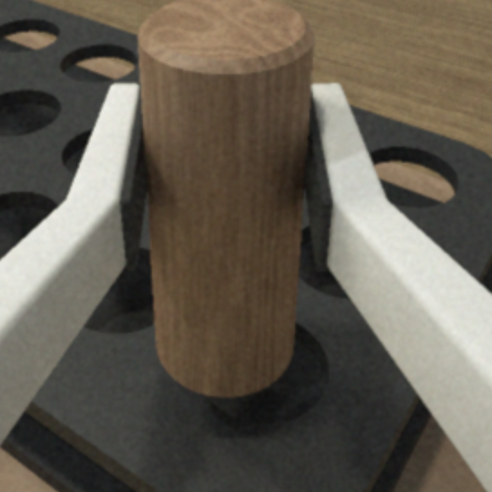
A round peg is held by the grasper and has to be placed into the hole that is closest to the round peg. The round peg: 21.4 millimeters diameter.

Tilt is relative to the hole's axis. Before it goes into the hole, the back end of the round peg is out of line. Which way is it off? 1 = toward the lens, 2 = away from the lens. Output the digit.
2
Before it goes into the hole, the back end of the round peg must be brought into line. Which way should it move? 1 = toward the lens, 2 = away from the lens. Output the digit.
1
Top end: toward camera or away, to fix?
toward
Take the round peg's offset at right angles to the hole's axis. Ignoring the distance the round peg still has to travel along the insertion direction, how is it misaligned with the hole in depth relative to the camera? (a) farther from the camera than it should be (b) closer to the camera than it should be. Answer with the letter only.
b
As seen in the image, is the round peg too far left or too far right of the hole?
Too far left
